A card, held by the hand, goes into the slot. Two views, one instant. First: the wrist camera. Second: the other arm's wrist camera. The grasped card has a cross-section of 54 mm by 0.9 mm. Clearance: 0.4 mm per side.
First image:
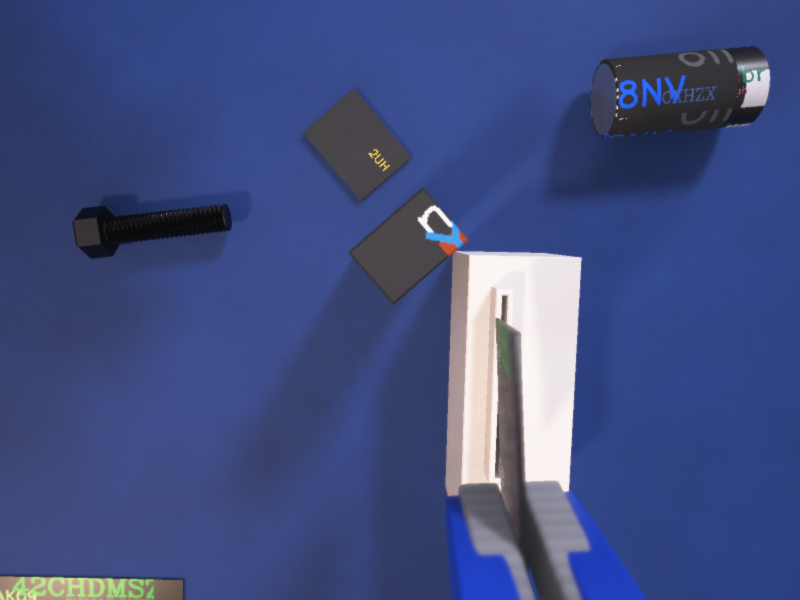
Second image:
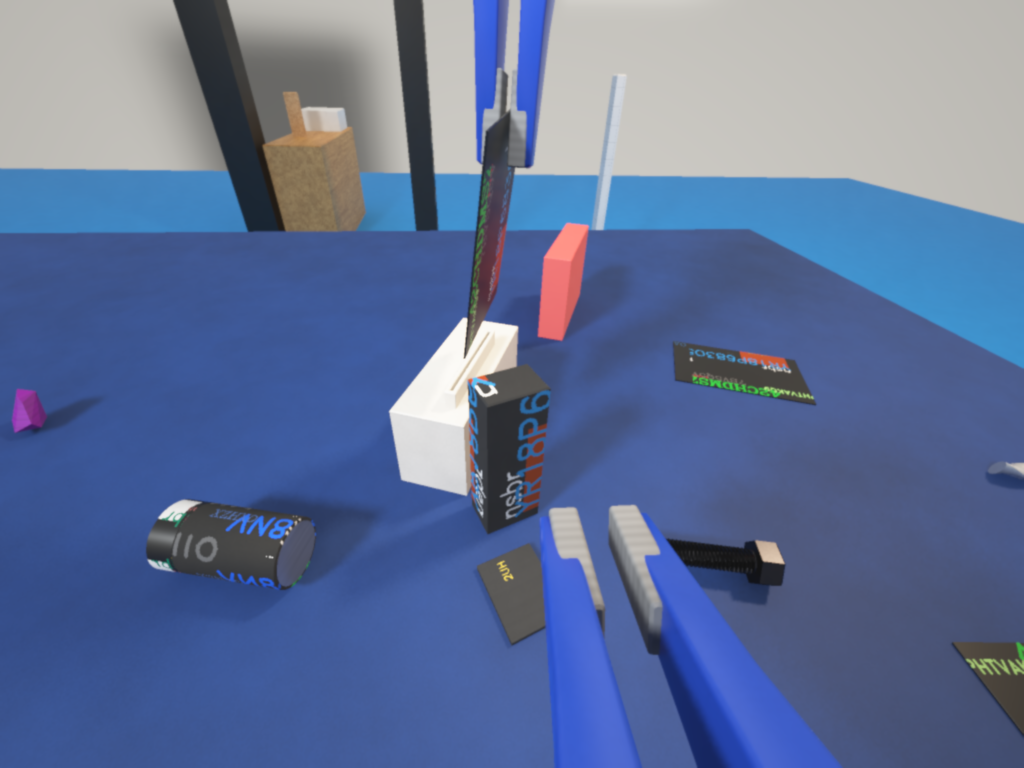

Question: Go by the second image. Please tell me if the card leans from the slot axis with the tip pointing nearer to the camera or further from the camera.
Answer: Further

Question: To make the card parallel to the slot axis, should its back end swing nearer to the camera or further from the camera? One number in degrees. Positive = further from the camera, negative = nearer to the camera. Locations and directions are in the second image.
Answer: 9

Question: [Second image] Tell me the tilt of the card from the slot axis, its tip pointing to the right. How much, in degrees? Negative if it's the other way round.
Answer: -6

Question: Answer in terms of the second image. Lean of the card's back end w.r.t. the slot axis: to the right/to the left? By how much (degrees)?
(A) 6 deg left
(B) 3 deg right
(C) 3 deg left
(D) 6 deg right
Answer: D

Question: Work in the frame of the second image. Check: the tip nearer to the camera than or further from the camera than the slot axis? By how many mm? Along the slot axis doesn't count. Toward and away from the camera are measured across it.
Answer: 2.8 mm further

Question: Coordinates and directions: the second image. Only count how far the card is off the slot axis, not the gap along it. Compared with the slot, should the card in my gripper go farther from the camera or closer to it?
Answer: It should go closer to the camera.

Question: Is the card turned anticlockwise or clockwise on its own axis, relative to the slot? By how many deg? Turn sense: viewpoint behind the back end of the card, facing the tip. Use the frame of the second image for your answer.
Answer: 3 deg anticlockwise
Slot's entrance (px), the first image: (501,388)
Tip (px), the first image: (500,420)
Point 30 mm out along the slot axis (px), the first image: (525,420)
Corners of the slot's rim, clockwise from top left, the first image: (502,297), (508,297), (500,476), (494,476)
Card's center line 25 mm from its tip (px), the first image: (504,441)
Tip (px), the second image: (481,322)
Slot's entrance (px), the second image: (472,357)
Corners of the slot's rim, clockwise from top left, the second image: (487,331), (490,331), (453,389), (449,389)
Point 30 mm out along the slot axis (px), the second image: (470,299)
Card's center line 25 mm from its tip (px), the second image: (487,275)
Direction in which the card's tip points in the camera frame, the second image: [-0.16, 0.71, 0.69]
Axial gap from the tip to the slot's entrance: 17.1 mm
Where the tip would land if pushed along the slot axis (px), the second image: (481,354)
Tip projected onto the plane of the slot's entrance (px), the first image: (489,402)

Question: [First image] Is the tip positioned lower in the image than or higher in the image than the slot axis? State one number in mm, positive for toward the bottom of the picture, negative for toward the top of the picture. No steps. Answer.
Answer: 4.0

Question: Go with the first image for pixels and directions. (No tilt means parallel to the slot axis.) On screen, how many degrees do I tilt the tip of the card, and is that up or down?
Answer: 7°, up

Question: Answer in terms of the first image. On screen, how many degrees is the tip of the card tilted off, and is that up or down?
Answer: 7°, down

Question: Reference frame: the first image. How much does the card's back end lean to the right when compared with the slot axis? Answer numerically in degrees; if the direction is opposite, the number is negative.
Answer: -9
